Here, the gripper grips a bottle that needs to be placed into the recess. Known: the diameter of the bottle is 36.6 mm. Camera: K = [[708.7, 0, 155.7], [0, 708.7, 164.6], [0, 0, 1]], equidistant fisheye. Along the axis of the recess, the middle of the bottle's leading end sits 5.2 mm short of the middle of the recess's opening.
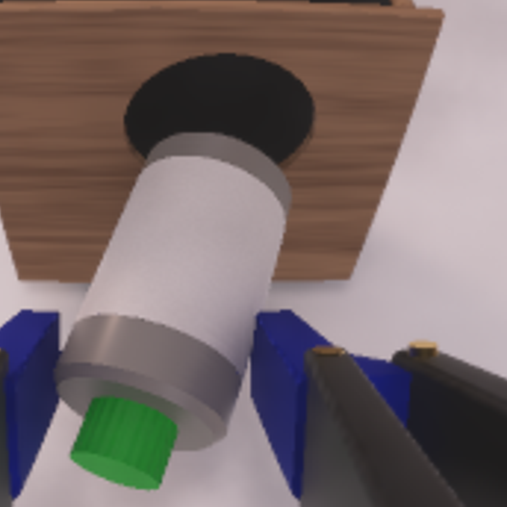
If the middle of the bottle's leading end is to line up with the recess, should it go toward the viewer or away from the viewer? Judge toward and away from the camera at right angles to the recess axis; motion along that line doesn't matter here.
Toward
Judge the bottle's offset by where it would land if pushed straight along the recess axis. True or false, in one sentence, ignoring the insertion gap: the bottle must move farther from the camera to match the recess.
False, it must not move farther from the camera.
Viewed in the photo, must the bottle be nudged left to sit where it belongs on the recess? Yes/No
No
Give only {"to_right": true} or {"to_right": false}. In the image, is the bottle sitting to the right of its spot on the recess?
{"to_right": false}
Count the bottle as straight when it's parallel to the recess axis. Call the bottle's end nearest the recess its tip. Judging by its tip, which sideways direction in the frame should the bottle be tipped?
Left
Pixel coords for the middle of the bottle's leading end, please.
(219, 180)
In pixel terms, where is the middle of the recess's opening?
(220, 128)
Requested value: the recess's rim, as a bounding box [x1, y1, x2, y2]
[123, 53, 316, 189]
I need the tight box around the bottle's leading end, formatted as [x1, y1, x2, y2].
[156, 132, 284, 222]
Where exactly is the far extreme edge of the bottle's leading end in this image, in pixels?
(222, 221)
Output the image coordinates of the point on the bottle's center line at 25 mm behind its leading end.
(190, 263)
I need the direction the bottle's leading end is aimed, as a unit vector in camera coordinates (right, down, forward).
[0.31, -0.73, 0.61]
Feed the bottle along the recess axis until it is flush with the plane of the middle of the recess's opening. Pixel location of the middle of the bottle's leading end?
(218, 164)
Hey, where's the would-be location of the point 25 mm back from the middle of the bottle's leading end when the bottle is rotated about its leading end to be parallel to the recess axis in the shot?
(225, 266)
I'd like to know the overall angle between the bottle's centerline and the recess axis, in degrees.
18
